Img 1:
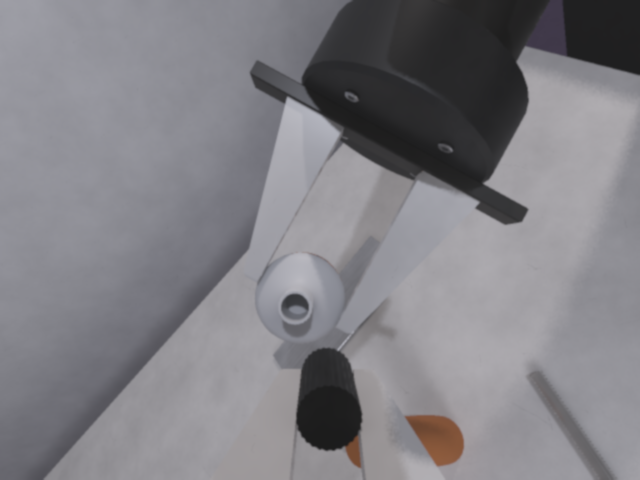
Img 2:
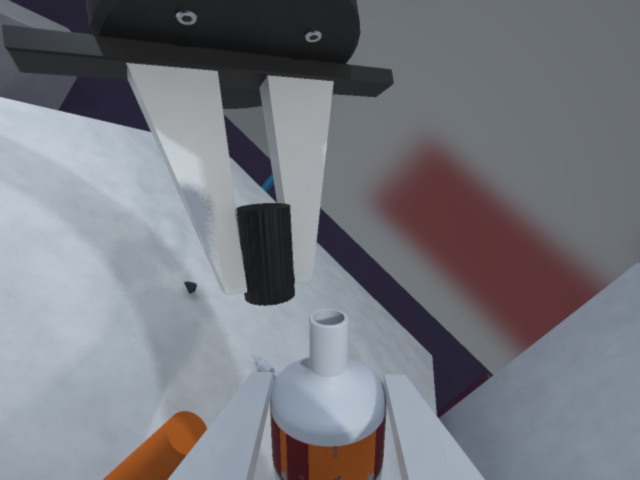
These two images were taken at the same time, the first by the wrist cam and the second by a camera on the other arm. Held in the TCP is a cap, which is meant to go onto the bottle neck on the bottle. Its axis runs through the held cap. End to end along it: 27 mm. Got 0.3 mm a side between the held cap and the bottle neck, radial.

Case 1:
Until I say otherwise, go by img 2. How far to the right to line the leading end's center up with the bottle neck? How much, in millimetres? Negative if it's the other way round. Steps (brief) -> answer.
Leading end at [270, 295], bottle neck at [328, 317]
Gap along the axis ≈ 0.6 mm
Pushed straight on, it lands at [270, 297]
Its miss has a component of 58.0 px to the left
Scale that way ≈ 3.49 px/mm
Offset = 58.0 / 3.49 = 16.6 mm
So: 16.6
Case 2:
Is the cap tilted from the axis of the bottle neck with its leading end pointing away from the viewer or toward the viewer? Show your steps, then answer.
If it were straight, the cap would be seen about 66° from end-on
It's seen about 69° from end-on
Its tail end leans 69 - 66 = 3° away from the viewer, so its leading end points toward the viewer
So: Toward
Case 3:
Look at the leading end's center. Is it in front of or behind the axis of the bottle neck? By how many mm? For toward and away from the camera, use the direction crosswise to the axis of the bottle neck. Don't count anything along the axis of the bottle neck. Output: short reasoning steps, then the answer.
Leading end at [270, 295], bottle neck at [328, 317]
Gap along the axis ≈ 0.6 mm
Pushed straight on, it lands at [270, 297]
Its miss has a component of 21.4 px away from the viewer
Scale that way ≈ 1.56 px/mm
Offset = 21.4 / 1.56 = 13.7 mm
So: 13.7 mm behind
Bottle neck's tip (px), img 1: [295, 307]
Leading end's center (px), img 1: [326, 372]
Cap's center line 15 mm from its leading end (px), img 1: [327, 394]
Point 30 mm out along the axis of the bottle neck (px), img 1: [284, 328]
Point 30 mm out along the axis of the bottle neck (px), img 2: [329, 208]
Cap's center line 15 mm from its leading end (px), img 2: [266, 247]
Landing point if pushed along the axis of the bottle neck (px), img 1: [326, 371]
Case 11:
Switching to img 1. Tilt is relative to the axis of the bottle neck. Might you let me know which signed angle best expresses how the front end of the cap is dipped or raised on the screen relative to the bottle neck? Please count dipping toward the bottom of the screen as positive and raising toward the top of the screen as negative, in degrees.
-3°
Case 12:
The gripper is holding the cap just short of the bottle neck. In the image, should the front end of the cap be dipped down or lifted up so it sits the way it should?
down
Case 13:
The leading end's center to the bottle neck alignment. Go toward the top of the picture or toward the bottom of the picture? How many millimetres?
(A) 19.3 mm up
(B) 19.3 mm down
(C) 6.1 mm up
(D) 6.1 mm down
A
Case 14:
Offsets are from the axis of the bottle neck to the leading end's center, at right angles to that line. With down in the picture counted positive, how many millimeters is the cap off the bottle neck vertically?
19.3 mm
